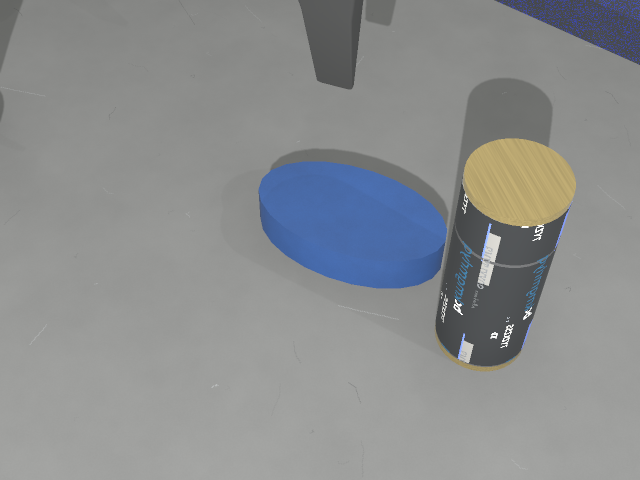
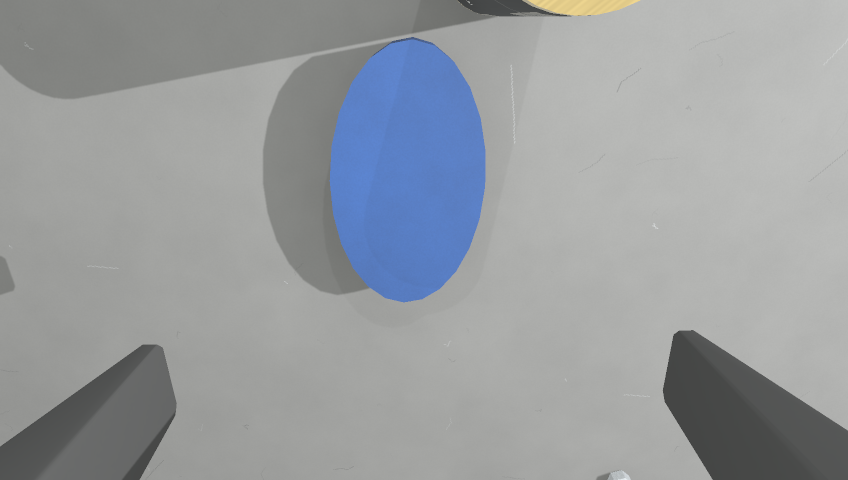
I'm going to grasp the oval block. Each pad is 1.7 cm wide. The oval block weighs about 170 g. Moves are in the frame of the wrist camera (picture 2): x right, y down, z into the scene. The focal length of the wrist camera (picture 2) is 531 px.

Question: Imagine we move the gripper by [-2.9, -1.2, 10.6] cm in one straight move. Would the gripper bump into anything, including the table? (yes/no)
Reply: no

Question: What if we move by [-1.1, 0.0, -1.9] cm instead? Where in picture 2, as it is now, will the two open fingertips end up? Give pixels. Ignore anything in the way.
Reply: [41, 408] and [653, 391]
